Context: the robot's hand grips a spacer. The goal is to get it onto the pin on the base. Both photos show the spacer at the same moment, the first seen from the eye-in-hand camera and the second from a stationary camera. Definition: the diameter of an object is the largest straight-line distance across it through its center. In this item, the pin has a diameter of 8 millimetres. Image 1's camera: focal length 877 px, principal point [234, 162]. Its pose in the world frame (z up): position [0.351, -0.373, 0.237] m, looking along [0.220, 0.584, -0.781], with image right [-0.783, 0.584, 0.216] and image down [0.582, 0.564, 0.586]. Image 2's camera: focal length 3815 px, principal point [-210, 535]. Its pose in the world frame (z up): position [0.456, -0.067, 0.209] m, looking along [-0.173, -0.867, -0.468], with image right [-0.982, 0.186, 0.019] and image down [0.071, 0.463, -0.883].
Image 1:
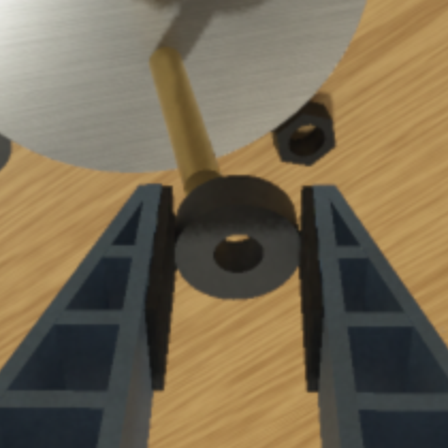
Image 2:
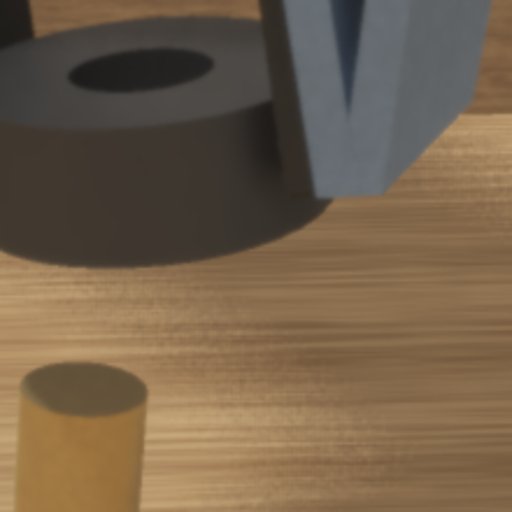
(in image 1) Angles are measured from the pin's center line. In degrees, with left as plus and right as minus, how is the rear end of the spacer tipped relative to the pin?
+9°
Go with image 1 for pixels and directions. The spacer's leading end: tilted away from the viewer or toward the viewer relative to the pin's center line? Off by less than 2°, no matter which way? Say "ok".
away
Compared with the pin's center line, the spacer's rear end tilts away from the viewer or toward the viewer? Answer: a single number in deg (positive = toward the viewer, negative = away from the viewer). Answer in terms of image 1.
3
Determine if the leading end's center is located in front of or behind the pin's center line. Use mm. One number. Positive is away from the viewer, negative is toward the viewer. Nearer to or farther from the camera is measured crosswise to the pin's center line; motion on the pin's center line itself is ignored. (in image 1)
-0.1
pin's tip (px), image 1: [204, 186]
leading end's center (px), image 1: [235, 222]
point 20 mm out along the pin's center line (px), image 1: [225, 255]
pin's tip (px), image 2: [83, 389]
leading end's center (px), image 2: [152, 206]
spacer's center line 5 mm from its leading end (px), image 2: [145, 128]
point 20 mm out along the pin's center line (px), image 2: [102, 89]
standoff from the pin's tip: 12.7 mm
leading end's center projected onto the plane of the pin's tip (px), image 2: [139, 394]
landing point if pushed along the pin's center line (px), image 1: [221, 180]
